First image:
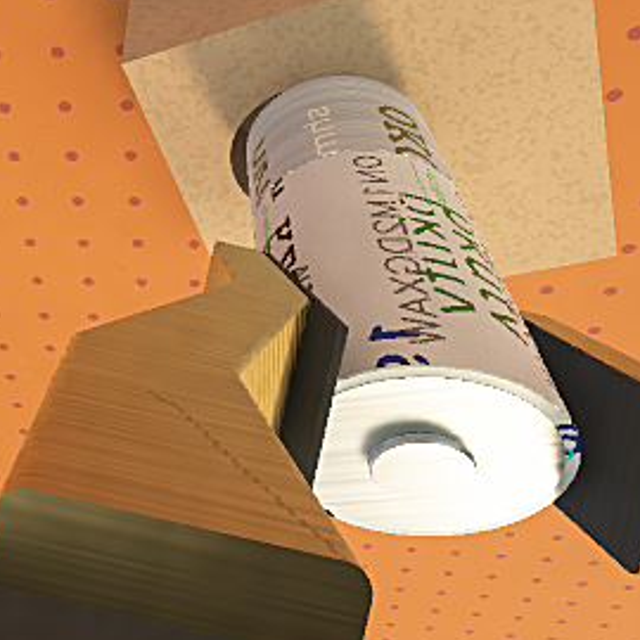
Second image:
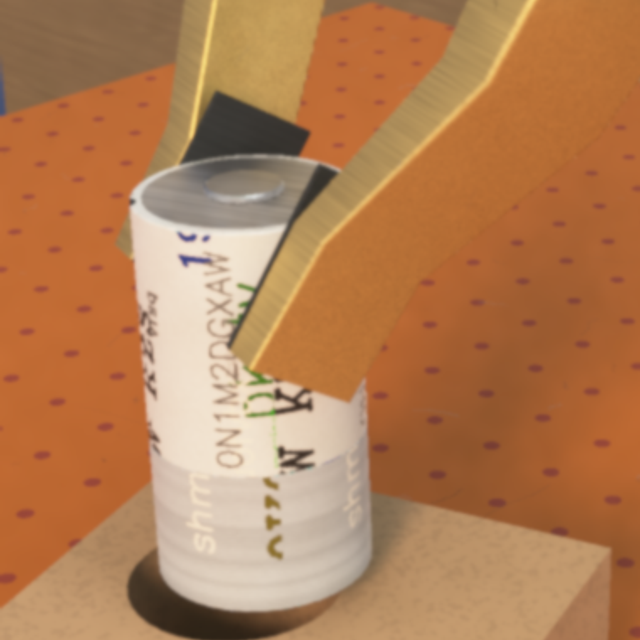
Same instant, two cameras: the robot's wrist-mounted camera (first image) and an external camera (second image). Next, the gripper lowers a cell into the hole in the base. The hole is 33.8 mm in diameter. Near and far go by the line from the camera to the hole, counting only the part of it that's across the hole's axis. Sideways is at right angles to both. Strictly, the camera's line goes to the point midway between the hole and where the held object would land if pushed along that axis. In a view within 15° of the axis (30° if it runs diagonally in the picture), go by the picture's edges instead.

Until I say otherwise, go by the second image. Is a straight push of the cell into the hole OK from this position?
No. Swing the cell's tail end 2.2° to the near side, pivoting on its tip. Move the cell 5 mm left and 1 mm to the near side. Then guide it straight in.
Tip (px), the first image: (334, 148)
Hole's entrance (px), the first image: (316, 155)
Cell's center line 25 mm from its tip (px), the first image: (359, 241)
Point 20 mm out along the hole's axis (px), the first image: (336, 225)
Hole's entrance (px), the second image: (236, 580)
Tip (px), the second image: (266, 557)
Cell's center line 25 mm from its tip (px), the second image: (257, 413)
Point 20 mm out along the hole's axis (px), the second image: (230, 469)
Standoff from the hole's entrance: 3 mm
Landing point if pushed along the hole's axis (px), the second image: (267, 575)
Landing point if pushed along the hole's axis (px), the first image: (330, 138)

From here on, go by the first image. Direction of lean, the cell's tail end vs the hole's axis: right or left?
Left
